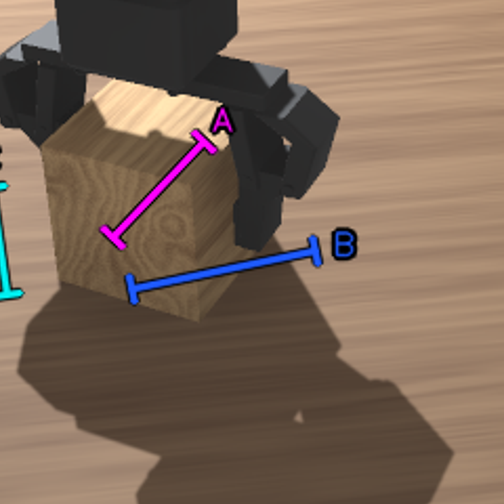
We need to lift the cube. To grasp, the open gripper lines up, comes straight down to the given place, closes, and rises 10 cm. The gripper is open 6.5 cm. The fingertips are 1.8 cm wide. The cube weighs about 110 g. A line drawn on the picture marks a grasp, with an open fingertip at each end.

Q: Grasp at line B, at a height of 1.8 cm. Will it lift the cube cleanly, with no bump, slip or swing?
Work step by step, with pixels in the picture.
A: Open fingertips: (131, 289) and (315, 250)
Way in: clear.
The fingers overlap it by 4.0 cm from their tips.
They meet a corner or a slope.
That's too steep for friction to hold.
Answer: No
